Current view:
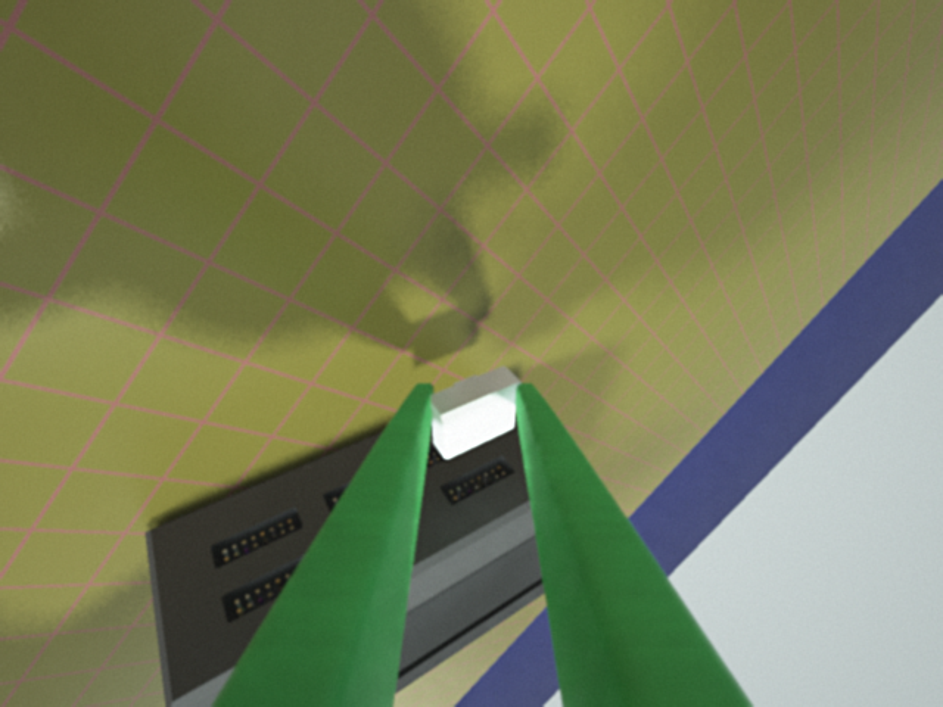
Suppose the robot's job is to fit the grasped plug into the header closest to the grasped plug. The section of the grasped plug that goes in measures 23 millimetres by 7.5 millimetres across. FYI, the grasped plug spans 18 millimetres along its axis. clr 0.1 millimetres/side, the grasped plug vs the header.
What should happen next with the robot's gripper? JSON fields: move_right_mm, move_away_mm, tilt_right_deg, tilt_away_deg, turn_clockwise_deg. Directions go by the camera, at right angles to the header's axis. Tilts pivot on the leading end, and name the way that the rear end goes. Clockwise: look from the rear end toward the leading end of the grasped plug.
{"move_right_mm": 1.7, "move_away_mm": -2.5, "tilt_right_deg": 1, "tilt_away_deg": -2, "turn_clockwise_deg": 0}

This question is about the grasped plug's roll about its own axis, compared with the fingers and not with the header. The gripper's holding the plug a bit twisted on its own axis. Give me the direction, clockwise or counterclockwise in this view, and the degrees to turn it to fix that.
Clockwise, 31.6°

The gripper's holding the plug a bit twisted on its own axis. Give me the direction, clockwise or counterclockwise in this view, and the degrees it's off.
Counterclockwise, 31.6°

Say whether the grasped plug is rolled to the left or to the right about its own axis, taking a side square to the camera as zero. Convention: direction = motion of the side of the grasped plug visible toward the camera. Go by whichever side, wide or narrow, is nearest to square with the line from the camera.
right
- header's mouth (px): (478, 479)
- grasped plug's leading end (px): (474, 434)
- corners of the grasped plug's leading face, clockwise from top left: (433, 442), (500, 411), (514, 427), (445, 459)
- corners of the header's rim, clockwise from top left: (438, 486), (501, 455), (515, 472), (451, 506)
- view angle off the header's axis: 35.7°
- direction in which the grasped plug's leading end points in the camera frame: [0.00, 0.79, 0.62]
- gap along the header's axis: 18 mm
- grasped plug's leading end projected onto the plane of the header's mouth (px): (472, 472)
